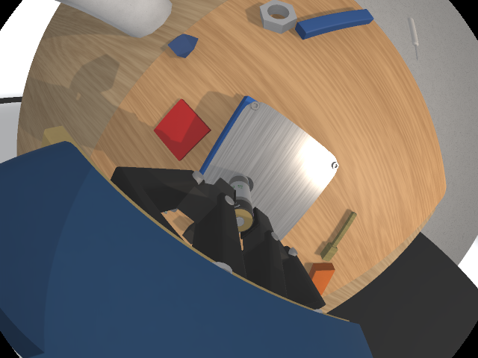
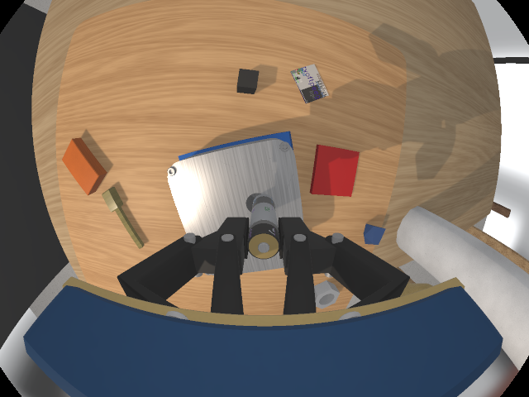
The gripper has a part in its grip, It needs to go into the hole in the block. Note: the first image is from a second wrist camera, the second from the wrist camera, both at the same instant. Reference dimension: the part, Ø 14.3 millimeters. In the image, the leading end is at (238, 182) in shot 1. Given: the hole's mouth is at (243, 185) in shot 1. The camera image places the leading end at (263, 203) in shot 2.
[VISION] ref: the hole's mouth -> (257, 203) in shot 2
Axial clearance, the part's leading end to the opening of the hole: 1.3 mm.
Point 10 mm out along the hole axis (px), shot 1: (243, 190)
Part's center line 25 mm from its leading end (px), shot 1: (238, 197)
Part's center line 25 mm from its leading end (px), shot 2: (263, 220)
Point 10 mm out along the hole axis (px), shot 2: (256, 209)
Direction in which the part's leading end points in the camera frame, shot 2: [0.01, -0.35, 0.94]
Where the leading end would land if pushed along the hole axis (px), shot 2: (263, 203)
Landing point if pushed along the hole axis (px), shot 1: (238, 181)
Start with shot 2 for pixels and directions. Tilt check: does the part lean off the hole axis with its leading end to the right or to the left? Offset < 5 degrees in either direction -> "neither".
neither
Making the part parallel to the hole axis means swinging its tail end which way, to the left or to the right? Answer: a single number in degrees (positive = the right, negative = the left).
0
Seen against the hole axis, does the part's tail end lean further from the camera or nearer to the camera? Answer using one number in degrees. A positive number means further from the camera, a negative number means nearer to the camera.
0
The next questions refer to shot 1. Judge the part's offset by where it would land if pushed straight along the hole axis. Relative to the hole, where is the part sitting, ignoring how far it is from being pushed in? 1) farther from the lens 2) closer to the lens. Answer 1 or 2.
2
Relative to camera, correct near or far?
Far
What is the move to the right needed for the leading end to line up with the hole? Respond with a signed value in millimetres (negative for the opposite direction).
+3.3
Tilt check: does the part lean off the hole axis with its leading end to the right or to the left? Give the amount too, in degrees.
0 degrees
